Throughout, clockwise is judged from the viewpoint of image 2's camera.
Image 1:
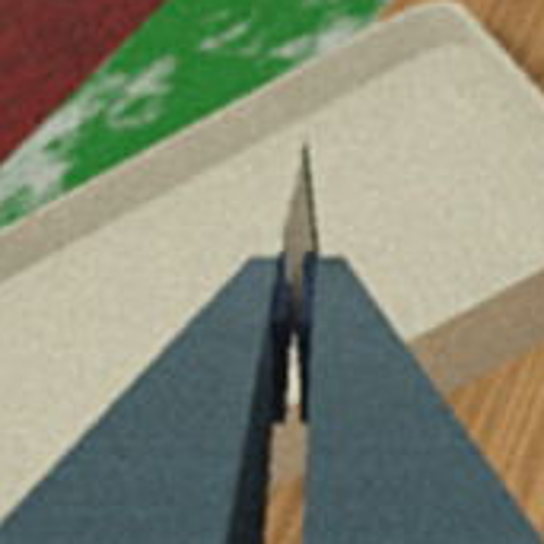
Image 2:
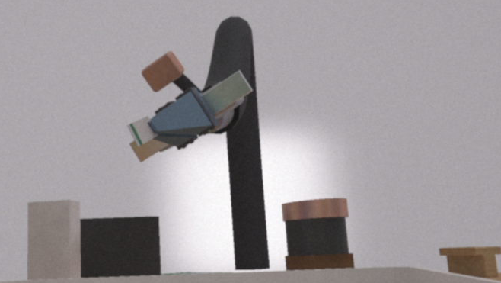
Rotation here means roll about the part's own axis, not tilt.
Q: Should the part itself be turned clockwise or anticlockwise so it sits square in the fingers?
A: Anticlockwise
